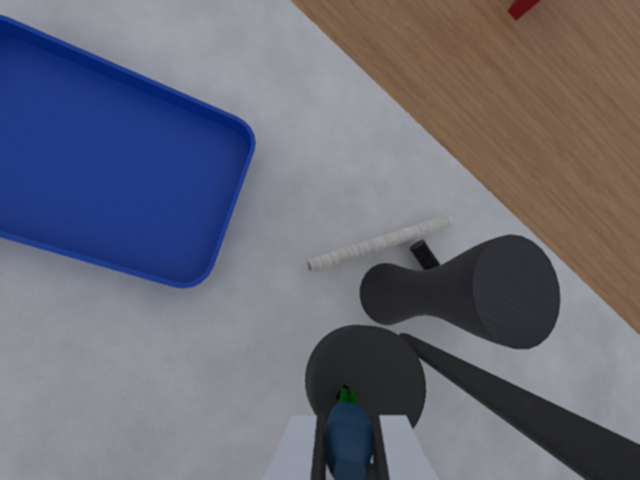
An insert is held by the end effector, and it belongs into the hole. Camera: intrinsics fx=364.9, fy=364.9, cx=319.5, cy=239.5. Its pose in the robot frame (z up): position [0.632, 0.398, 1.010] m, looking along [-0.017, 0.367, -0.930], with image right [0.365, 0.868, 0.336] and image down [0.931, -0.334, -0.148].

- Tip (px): (347, 396)
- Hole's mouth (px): (346, 395)
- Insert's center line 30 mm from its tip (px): (349, 457)
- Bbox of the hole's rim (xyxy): [335, 385, 356, 406]
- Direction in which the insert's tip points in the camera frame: [0.06, 0.01, 1.00]
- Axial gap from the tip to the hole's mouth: 1 mm
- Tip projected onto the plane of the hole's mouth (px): (346, 395)
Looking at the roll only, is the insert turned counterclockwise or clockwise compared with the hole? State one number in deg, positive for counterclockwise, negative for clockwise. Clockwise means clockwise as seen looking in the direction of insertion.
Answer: +26.5
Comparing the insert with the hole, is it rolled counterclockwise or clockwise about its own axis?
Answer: Counterclockwise
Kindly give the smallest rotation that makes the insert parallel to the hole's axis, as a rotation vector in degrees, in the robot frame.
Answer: [-16, -6, -3]
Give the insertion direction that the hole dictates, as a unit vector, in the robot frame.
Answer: [0.12, 0.16, -0.98]
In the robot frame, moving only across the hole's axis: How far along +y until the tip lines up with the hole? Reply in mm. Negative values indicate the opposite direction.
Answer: 0
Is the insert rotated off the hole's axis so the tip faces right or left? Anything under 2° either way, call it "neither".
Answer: Right
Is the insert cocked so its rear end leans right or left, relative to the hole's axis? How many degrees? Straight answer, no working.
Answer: Left, 12.1°
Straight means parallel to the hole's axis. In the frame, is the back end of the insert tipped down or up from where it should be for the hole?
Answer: down
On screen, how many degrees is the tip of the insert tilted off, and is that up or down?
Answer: 11.4°, up
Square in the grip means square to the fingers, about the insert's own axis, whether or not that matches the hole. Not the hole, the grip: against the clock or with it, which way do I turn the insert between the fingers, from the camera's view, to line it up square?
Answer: against
